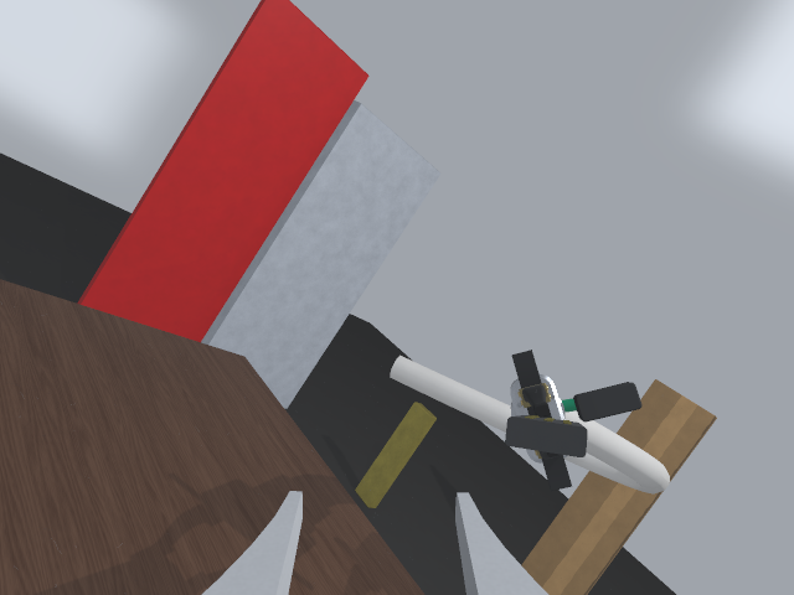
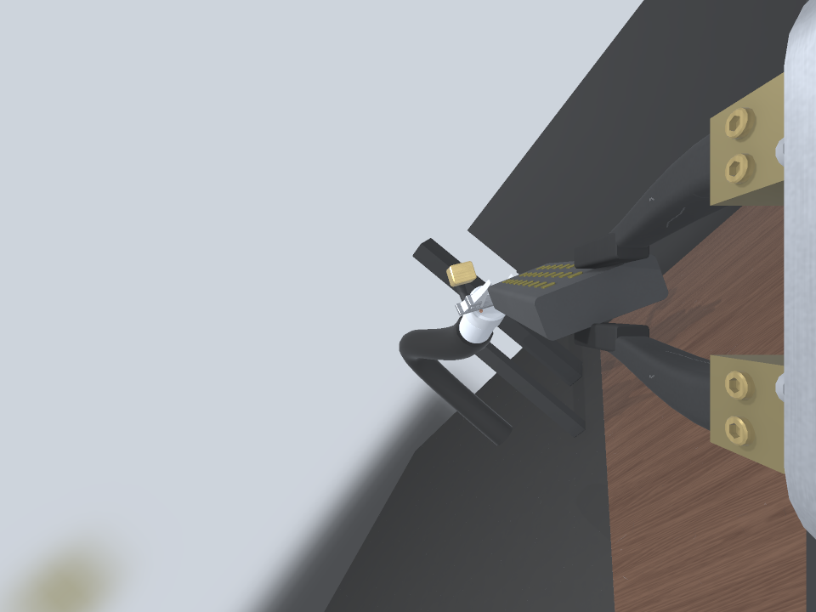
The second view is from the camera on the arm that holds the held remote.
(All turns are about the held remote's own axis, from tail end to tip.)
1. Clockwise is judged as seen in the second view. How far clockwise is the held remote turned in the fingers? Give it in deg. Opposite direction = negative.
-22
